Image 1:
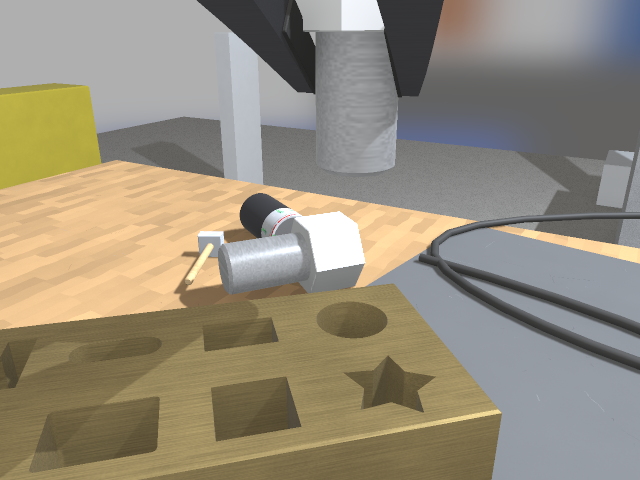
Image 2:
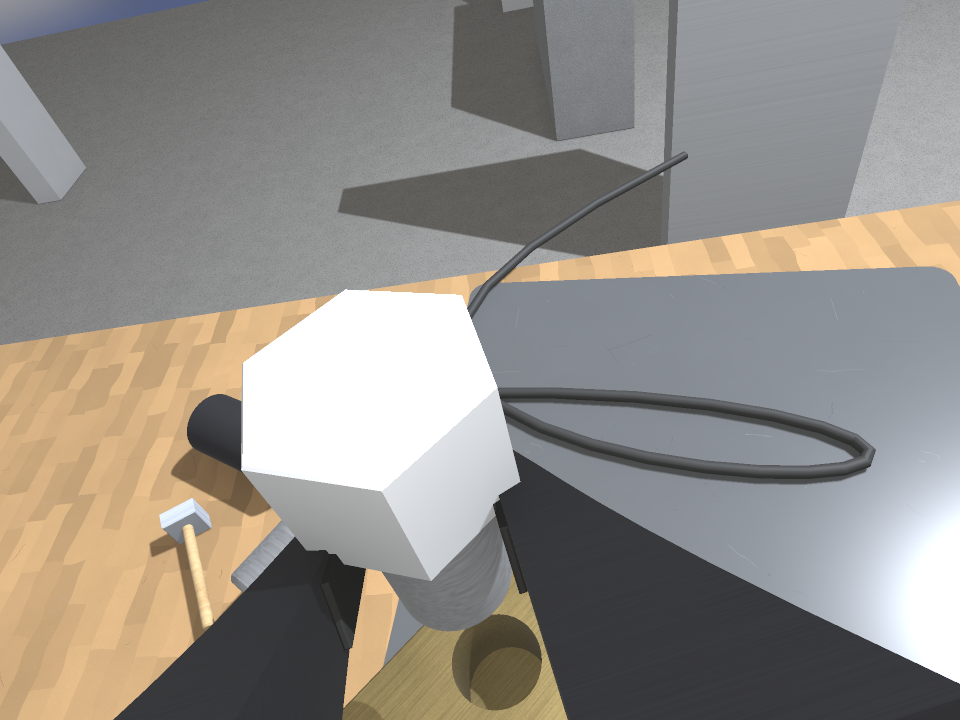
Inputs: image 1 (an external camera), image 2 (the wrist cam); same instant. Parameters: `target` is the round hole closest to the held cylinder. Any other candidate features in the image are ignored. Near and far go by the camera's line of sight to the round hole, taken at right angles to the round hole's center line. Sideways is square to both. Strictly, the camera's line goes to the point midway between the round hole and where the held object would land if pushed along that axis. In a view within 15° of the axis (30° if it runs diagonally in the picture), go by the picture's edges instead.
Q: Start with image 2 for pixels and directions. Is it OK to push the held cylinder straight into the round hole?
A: Yes. It's lined up and straight, so slide it straight in.
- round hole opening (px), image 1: (351, 318)
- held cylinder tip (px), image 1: (355, 167)
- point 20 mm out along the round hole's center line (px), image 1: (352, 277)
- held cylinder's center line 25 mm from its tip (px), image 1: (356, 102)
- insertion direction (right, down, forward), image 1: [0.00, 0.93, 0.38]
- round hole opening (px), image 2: (496, 660)
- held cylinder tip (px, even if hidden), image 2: (456, 575)
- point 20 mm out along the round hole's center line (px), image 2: (486, 639)
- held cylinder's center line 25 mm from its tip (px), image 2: (434, 530)
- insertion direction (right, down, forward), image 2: [0.18, 0.67, 0.72]
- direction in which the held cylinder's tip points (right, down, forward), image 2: [0.18, 0.67, 0.72]
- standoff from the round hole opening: 67.8 mm
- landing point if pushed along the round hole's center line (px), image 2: (496, 660)
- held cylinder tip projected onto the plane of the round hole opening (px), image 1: (351, 318)
